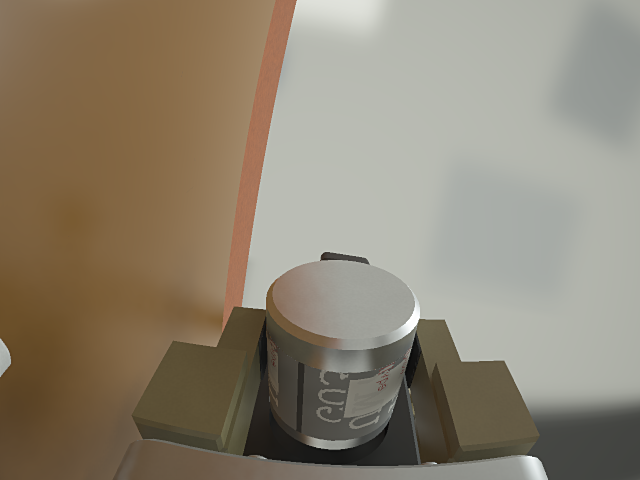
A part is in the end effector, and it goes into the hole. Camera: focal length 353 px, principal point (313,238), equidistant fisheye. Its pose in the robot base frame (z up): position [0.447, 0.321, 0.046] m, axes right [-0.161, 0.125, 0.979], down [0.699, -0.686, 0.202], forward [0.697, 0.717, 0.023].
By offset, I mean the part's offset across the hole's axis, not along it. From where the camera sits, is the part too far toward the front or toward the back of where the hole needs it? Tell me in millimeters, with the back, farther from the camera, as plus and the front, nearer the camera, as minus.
-1 mm
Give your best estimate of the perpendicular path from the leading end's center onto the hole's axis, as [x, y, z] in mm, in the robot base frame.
[0.3, 0.8, 0.0]
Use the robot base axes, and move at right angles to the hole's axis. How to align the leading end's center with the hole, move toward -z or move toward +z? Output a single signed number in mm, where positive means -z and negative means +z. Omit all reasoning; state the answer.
0
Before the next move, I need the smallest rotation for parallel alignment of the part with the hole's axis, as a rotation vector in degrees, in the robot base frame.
[0, 0, 0]
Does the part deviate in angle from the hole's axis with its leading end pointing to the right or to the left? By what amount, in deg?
left, 0.1°
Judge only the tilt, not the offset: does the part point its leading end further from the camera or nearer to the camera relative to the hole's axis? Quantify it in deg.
nearer, 0.4°
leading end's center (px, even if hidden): (331,401)
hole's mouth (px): (329,414)
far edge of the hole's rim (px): (334,373)
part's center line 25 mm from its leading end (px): (336,357)
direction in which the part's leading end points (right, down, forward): [-0.05, 0.91, 0.41]
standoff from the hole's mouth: 10 mm
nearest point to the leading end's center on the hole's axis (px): (331,400)
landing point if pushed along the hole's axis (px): (329,416)
